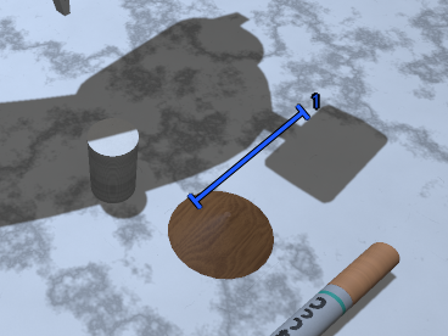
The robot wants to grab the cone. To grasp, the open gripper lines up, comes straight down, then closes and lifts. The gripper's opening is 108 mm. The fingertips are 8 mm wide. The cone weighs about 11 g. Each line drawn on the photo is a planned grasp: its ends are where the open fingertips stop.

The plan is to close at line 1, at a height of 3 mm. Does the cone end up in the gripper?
No
